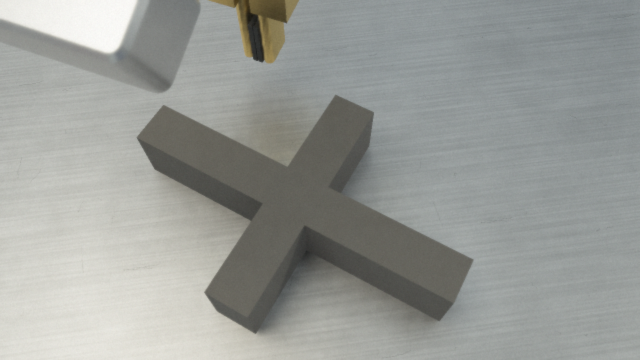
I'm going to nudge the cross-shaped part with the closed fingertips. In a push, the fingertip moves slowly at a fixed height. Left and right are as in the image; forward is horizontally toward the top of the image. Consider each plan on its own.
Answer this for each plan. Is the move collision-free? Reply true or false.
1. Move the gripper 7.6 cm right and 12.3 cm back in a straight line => false
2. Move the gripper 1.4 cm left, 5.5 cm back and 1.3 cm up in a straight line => true
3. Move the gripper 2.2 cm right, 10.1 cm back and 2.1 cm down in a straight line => false
